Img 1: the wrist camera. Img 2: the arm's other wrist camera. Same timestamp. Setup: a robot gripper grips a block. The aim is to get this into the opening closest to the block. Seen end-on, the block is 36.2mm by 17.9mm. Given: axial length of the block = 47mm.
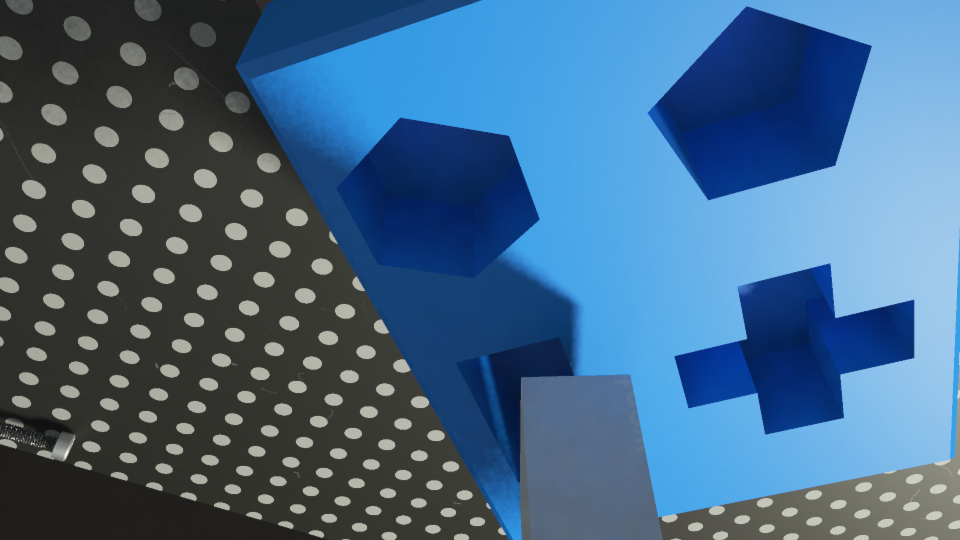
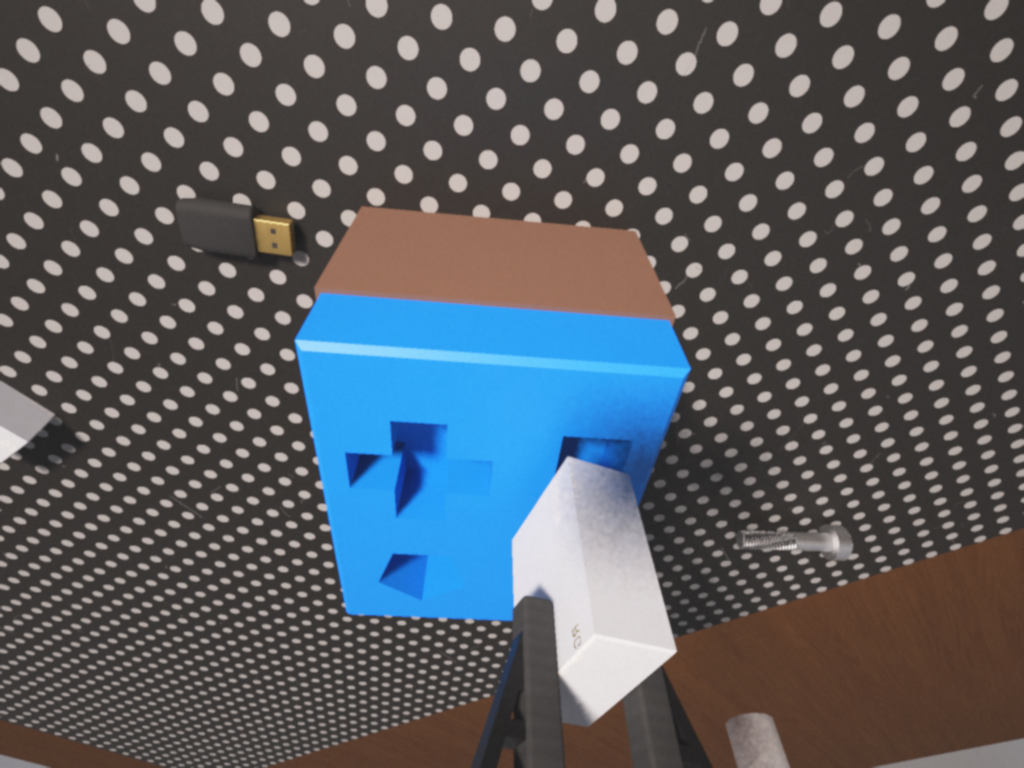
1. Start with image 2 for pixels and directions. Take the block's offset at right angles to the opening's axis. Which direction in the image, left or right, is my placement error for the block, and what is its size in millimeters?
Left, 6 mm
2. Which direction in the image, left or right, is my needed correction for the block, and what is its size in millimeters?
Right, 6 mm
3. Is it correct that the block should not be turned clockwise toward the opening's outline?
Yes
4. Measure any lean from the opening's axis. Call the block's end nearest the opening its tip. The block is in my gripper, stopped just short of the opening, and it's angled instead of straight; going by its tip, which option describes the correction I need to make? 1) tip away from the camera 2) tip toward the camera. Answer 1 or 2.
2
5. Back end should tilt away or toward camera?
away
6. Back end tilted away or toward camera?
toward
